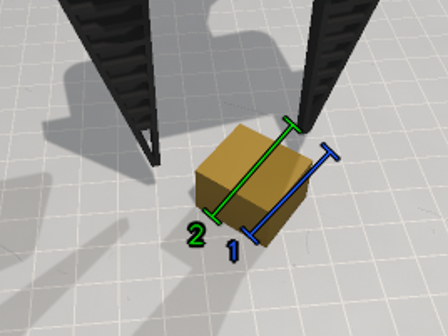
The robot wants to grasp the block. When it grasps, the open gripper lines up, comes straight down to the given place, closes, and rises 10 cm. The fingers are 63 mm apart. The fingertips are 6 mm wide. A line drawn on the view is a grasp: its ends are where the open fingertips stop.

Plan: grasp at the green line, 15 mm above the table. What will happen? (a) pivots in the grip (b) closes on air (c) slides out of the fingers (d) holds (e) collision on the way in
d
